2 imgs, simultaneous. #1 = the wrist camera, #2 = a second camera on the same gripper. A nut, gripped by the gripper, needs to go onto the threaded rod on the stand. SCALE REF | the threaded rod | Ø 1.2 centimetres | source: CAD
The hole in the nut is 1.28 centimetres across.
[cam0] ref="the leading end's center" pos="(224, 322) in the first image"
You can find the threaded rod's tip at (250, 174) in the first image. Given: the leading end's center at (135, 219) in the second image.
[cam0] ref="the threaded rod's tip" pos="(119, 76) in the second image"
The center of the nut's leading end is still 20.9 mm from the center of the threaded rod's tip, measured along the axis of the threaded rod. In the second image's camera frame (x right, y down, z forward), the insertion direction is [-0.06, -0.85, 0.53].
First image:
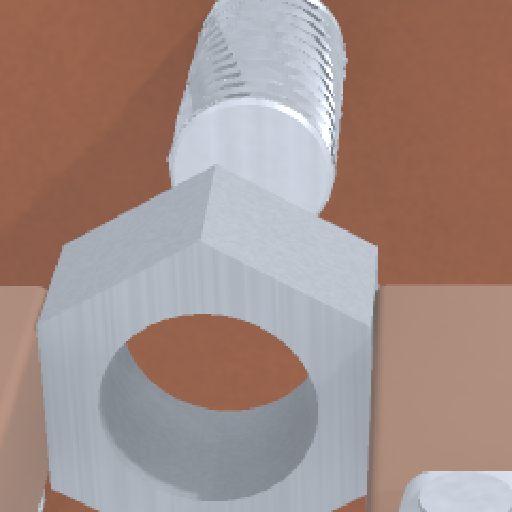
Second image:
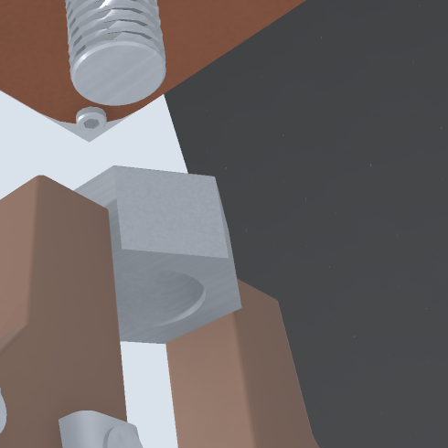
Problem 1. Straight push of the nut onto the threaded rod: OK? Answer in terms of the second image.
Yes. It's lined up and straight, so slide it straight on.
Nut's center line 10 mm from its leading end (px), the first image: (208, 407)
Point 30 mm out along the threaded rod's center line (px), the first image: (212, 399)
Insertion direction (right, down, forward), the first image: [0.01, -0.45, 0.89]
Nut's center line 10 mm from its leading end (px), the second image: (144, 299)
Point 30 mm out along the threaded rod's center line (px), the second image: (142, 290)
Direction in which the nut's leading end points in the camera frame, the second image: [-0.06, -0.85, 0.52]
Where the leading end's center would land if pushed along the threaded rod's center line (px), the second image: (119, 76)
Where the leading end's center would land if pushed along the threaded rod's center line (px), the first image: (249, 175)
